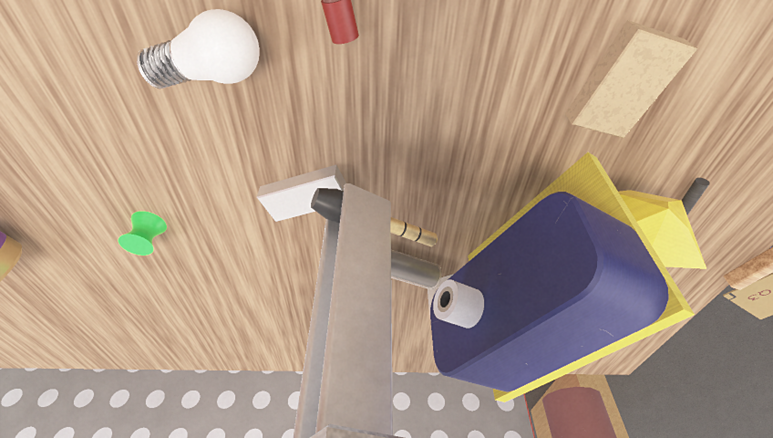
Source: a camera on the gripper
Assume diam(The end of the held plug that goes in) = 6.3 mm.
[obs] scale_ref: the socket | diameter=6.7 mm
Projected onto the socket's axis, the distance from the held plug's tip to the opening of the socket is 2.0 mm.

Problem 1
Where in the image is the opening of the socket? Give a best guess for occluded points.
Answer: [445, 299]

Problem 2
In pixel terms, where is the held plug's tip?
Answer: [434, 240]

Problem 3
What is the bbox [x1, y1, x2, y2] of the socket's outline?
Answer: [440, 291, 450, 307]

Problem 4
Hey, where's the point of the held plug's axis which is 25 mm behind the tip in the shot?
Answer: [385, 223]

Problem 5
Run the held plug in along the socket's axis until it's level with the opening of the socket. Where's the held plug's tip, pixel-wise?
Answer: [438, 241]

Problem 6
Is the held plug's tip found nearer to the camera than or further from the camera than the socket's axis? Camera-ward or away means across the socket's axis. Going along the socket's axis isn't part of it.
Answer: Further

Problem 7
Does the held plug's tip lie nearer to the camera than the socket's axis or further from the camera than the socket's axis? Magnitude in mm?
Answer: 21.1 mm further

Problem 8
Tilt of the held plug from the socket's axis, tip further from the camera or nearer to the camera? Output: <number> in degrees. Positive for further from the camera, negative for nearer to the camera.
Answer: 1

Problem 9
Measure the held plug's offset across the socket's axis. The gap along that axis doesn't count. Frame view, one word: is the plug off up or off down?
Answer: up

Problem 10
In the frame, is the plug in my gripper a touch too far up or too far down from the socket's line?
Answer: up

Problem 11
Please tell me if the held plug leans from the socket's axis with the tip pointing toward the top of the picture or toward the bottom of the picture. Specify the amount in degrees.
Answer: 3 degrees up

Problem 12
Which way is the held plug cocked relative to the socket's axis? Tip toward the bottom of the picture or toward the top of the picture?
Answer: Up

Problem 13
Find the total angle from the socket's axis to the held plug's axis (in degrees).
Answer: 3

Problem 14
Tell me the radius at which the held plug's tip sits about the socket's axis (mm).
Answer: 30.0
